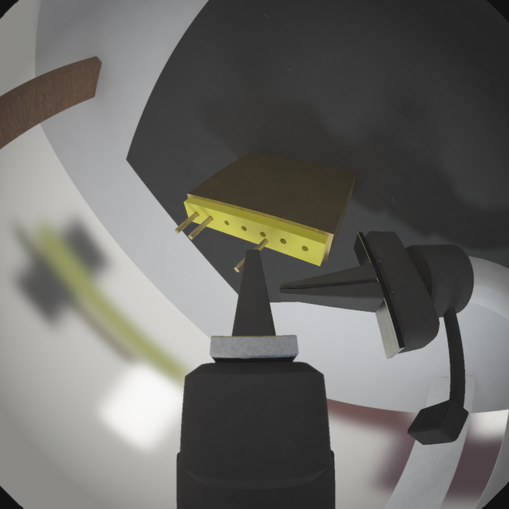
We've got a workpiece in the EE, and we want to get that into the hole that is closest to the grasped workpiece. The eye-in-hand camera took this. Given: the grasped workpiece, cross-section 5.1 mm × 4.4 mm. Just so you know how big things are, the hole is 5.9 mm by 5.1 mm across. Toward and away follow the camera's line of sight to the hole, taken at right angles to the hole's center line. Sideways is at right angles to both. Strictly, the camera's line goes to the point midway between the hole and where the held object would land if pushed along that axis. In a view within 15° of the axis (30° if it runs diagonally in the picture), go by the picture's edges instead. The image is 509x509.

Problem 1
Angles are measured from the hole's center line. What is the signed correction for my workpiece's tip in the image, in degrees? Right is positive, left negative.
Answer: -7°

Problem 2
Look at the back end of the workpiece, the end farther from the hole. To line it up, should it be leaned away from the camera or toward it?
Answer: Toward it

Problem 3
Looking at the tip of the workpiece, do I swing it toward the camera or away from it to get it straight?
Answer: Away

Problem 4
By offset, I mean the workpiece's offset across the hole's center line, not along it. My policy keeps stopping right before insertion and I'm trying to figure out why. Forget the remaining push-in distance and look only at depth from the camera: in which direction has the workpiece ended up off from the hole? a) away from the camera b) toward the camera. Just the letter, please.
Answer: b

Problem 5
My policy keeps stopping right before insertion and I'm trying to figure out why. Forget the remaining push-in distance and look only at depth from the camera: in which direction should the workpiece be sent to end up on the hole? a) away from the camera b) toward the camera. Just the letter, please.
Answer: a

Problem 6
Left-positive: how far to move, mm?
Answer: 5 mm

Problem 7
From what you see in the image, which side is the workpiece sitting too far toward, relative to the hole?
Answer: The right
